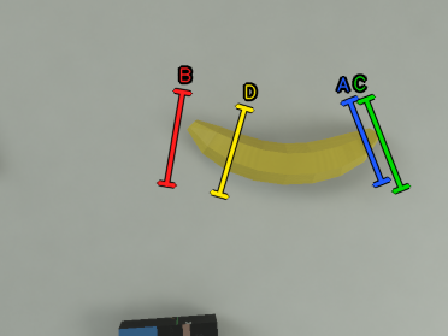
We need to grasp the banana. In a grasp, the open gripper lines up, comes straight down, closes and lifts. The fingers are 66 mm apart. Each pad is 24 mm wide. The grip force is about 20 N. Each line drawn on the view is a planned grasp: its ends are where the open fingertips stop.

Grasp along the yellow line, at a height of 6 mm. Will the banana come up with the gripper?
Yes.
